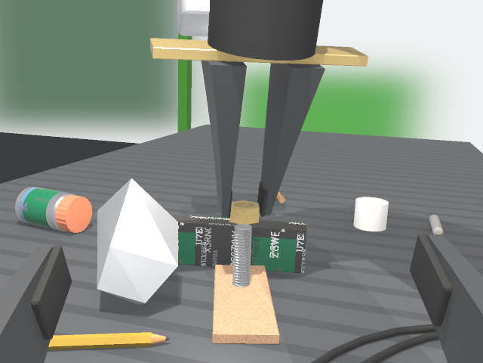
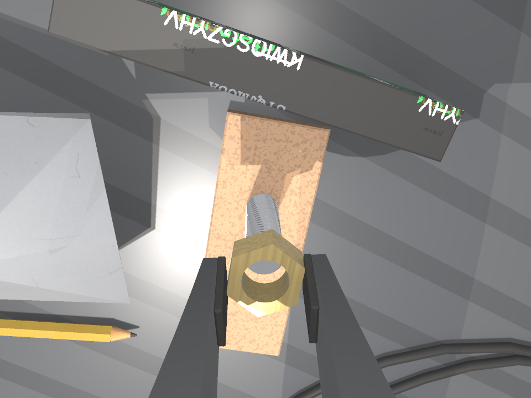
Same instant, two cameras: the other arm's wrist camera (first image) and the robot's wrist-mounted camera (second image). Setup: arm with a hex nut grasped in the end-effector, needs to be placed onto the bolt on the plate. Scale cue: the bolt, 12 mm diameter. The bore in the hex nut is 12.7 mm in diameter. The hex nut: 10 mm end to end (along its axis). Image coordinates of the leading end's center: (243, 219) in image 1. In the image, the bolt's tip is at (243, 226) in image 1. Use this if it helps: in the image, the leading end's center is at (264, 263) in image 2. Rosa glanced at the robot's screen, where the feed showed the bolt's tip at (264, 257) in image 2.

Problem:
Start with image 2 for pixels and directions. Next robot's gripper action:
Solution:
It's lined up and straight, so push it straight on.
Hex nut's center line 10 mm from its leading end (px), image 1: (244, 205)
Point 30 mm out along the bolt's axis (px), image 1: (244, 181)
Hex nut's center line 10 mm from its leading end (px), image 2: (265, 281)
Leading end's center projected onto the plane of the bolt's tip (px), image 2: (264, 256)
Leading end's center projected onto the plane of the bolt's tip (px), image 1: (243, 226)
